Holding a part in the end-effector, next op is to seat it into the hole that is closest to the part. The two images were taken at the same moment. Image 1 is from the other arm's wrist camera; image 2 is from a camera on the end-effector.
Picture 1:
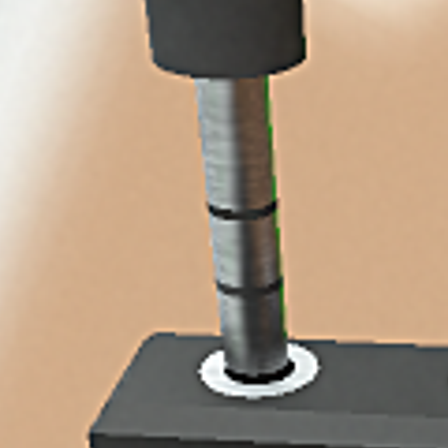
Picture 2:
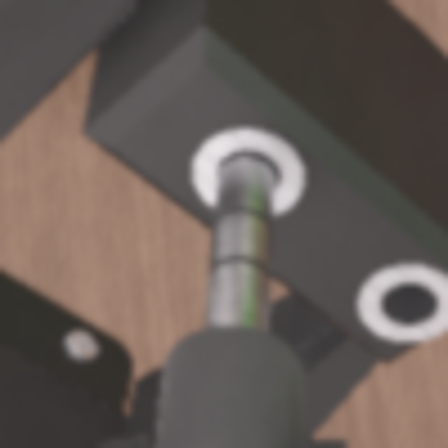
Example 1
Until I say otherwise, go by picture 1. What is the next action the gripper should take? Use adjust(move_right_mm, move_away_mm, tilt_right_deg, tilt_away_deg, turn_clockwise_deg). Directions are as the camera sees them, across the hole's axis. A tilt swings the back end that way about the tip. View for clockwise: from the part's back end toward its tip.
adjust(0.2, 0.1, -1, 0, 0)
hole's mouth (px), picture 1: (259, 368)
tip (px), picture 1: (257, 367)
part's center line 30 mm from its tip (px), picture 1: (229, 56)
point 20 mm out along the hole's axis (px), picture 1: (240, 171)
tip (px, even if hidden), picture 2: (246, 176)
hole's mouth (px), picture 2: (248, 175)
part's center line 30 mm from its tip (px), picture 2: (233, 375)
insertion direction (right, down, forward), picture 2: [-0.03, -0.75, 0.66]
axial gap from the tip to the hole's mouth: 0.02 cm
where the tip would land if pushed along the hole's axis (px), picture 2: (246, 175)
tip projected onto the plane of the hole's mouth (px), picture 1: (257, 369)
